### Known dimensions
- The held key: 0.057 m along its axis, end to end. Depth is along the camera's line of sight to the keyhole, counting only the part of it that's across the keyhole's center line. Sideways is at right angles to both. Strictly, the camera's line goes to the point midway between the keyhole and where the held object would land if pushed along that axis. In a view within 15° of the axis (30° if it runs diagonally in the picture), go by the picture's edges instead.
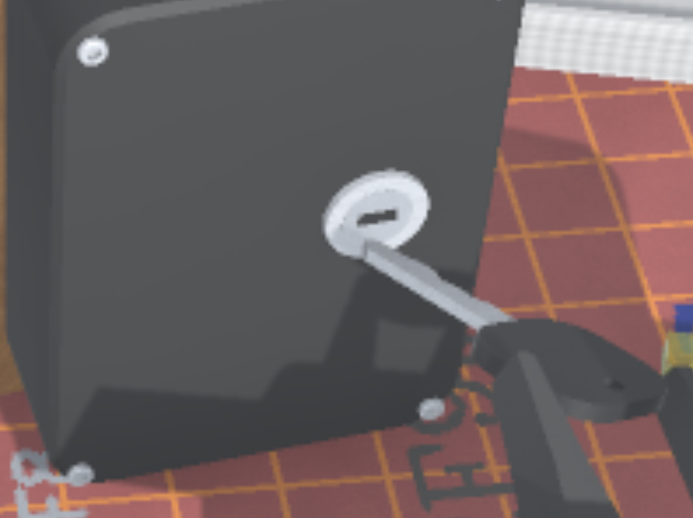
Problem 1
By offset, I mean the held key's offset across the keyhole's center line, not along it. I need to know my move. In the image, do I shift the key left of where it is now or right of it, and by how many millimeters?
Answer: Right of it, 3 mm

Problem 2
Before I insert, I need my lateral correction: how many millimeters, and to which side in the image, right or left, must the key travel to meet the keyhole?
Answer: 3 mm, right

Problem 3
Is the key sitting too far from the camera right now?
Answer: No

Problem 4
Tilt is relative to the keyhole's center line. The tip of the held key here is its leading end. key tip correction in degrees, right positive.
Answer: 26

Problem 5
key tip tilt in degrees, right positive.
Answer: -26

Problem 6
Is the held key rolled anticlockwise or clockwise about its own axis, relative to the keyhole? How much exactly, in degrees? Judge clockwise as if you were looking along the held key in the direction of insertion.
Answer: Unclear from this view: somewhere between 39° clockwise and 7° clockwise. I'd look again from closer, or from another side.

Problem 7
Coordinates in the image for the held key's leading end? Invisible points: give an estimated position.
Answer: [366, 245]

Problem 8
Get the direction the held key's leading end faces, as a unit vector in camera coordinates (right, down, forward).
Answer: [-0.62, -0.49, 0.61]

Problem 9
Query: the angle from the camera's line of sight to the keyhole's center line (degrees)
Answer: 48°

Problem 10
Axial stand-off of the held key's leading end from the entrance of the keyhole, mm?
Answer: 11 mm

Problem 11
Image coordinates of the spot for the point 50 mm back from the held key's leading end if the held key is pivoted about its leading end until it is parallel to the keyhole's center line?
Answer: [473, 469]

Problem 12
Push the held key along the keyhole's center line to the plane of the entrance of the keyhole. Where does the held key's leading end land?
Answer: [344, 198]
